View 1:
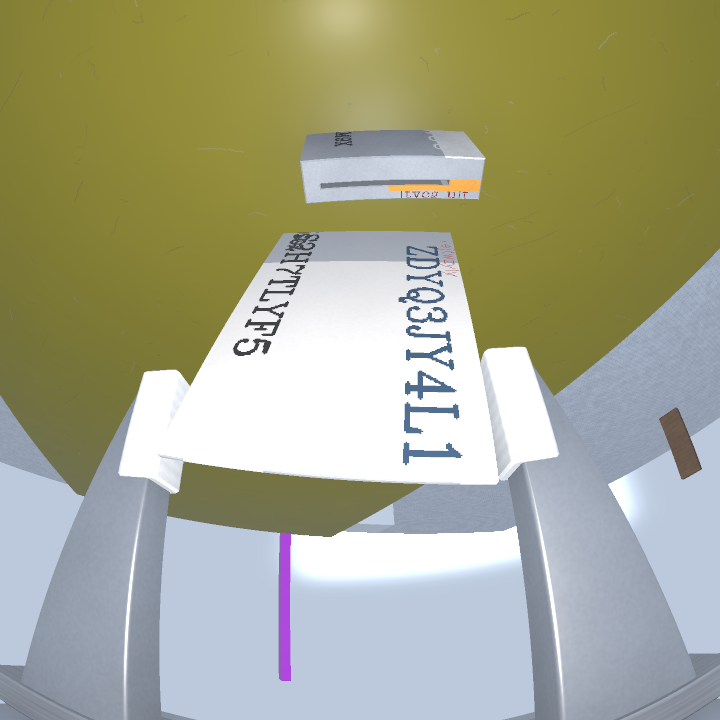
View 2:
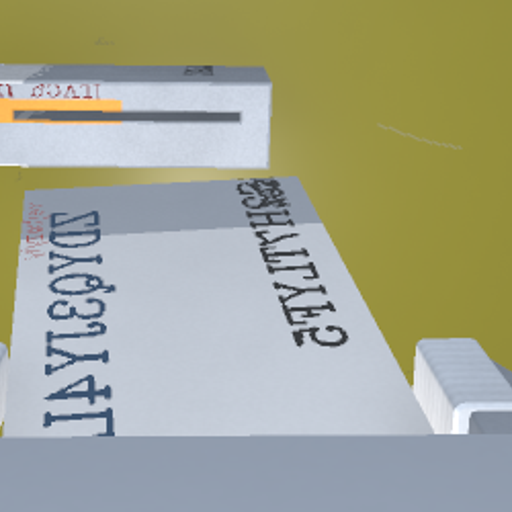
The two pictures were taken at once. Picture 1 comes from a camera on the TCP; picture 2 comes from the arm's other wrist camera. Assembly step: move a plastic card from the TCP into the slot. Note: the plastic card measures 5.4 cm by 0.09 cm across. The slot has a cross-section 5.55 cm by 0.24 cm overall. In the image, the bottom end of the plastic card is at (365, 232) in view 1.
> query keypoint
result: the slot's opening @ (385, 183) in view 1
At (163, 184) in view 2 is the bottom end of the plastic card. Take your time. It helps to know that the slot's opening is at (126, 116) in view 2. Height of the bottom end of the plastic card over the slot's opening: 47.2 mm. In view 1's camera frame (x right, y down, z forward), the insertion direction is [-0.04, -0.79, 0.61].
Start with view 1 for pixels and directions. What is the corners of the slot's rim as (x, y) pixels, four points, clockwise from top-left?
(320, 184), (449, 180), (449, 185), (321, 189)

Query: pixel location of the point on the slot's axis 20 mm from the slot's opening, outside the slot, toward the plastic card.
(390, 205)

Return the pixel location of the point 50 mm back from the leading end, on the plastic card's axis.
(343, 325)

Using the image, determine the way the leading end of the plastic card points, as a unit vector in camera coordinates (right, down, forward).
[0.10, -0.67, 0.74]

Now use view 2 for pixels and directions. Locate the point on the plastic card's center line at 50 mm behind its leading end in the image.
(192, 318)

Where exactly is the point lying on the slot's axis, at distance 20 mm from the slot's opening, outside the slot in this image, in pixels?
(119, 131)

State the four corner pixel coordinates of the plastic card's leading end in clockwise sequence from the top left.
(32, 189), (290, 176), (289, 180), (32, 193)

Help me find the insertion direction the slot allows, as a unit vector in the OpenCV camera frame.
[0.01, -0.36, 0.93]

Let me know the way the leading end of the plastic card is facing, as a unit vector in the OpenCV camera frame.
[-0.12, -0.52, 0.85]

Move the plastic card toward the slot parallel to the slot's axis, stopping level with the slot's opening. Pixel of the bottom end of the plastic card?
(171, 140)

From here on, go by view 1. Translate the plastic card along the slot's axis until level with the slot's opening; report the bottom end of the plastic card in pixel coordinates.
(359, 172)

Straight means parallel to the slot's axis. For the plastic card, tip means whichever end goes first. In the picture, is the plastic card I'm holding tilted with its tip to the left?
No

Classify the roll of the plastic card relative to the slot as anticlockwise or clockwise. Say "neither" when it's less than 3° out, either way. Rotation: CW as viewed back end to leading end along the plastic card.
neither

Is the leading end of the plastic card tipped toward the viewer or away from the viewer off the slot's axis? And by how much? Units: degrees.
Away, 11°

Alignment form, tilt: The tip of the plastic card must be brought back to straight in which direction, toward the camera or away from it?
The tip must be brought back 11° toward the camera.

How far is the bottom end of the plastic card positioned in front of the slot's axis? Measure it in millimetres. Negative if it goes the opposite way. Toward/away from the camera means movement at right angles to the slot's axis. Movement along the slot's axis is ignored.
7

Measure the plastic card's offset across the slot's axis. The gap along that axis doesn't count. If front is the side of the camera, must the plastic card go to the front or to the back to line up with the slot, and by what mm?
To the back, 7 mm.

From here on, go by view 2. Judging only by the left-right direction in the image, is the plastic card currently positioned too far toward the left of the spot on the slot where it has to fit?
No

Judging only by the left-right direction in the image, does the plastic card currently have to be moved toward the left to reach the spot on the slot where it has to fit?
Yes

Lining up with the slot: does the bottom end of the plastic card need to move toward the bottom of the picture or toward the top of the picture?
Up

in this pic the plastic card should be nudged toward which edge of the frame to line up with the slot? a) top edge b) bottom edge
a

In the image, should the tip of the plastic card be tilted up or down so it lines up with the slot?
down
